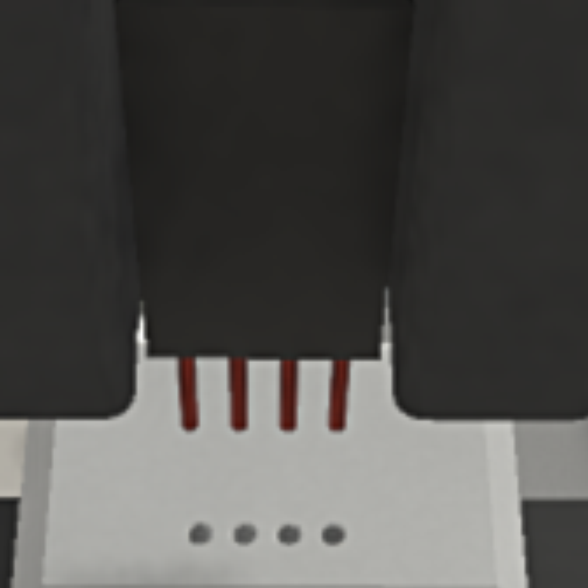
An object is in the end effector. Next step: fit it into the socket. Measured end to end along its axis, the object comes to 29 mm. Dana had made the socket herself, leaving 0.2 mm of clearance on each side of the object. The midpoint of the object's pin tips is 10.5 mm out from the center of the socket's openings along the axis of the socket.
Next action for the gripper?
It's lined up and straight, so guide it straight in.

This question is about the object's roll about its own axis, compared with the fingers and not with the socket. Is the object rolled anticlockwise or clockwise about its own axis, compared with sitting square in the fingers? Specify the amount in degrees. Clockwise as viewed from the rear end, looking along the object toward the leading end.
0°
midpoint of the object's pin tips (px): x=263, y=424
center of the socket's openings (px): x=265, y=533
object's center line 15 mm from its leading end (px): x=263, y=223
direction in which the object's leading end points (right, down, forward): [-0.01, 0.51, 0.86]
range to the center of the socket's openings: 9.8 cm
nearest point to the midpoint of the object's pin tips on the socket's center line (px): x=265, y=424
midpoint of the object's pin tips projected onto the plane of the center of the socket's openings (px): x=263, y=533
